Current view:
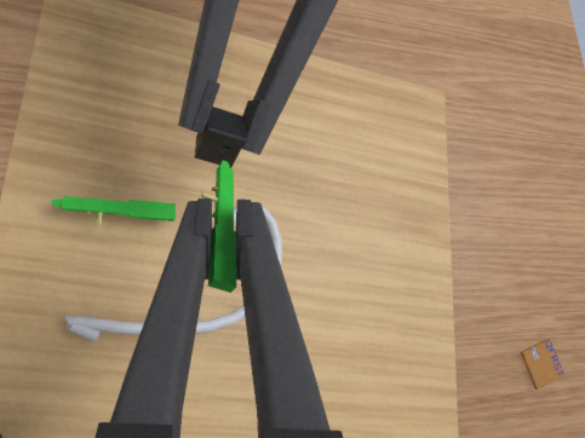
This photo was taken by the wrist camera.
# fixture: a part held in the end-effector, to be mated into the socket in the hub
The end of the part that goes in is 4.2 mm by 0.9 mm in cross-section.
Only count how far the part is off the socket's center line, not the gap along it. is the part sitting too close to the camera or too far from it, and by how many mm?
too far from the camera, 1.9 mm
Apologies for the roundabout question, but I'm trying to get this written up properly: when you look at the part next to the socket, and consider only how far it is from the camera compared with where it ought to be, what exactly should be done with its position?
Move it closer to the camera
